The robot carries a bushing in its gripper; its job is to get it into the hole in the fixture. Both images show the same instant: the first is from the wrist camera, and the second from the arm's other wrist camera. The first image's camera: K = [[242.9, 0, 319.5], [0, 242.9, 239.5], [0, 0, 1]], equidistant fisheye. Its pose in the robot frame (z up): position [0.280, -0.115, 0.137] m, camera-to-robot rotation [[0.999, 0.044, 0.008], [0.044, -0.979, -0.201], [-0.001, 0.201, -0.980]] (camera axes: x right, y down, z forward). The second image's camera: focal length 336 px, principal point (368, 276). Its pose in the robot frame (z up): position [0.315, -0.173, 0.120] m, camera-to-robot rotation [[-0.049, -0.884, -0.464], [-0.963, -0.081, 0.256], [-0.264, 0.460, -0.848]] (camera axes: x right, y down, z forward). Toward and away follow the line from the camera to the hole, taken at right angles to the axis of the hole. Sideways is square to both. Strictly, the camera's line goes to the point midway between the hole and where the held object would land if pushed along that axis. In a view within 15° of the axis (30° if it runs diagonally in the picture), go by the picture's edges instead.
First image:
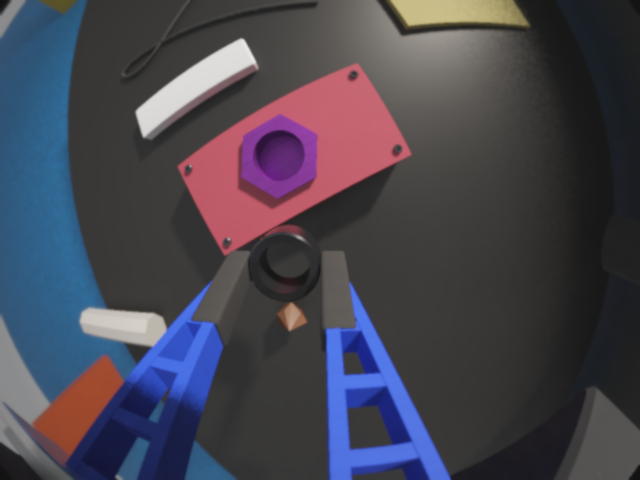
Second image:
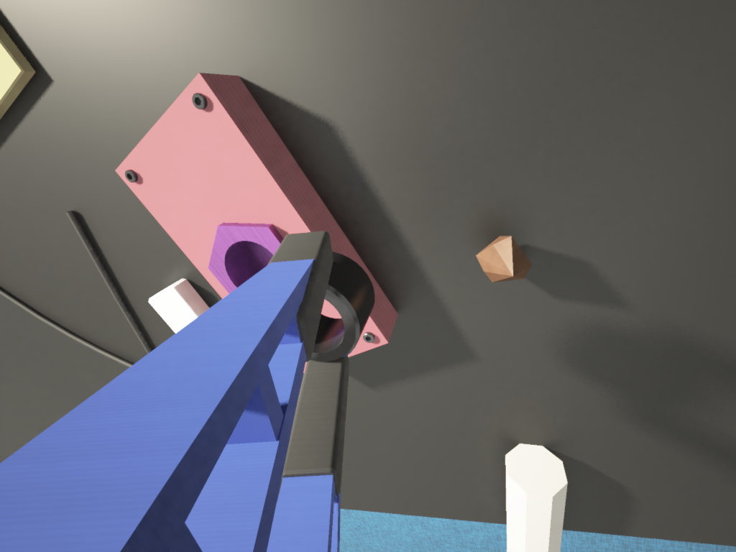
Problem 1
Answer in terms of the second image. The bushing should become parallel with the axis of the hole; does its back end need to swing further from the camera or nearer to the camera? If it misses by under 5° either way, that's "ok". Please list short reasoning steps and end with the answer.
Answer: If it were straight, the bushing would be seen about 38° from end-on
It's seen about 37° from end-on
Its back end leans 38 - 37 = 1° nearer to the camera, so its leading end points further from the camera
So: ok
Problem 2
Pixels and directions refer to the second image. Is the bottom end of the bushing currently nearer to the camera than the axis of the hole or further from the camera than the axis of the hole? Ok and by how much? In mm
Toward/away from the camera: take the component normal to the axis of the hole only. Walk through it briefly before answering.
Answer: The second image: leading end at (331, 291), hole at (253, 271)
The first image: leading end at (289, 256), hole at (278, 155)
Let g be the gap along the axis, d the offset away from the second image's camera, and s the offset downward in the second image
s ≈ 21.8 mm
In the second image it looks -11.7 mm out along the axis: 0.69 g + 0.72 d - 0.09 s = -11.7
In the first image it looks -27.2 mm out along the axis: 0.22 g + 0.97 d + 0.13 s = -27.2
Solving: g = 23.8 mm, d = -36.4 mm
So: 36.4 mm nearer
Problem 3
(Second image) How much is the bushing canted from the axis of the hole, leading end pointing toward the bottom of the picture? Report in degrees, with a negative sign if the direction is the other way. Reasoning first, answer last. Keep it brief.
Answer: Leading end at (331, 291)
10 mm back along its center line: (317, 312)
If it were straight, that would be at (317, 311)
The difference has a component of 0.2 px toward the bottom of the picture
At about 4.0 px/mm, that's 0.2 / 4.0 = 0.0 mm
Its back end leans asin(0.0 / 10) = 0° that way
So: 0
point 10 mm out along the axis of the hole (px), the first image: (274, 151)
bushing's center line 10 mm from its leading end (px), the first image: (285, 264)
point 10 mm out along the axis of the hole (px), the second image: (237, 284)
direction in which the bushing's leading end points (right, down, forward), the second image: [0.26, -0.46, 0.85]
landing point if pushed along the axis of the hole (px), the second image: (357, 256)
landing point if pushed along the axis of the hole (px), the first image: (295, 243)
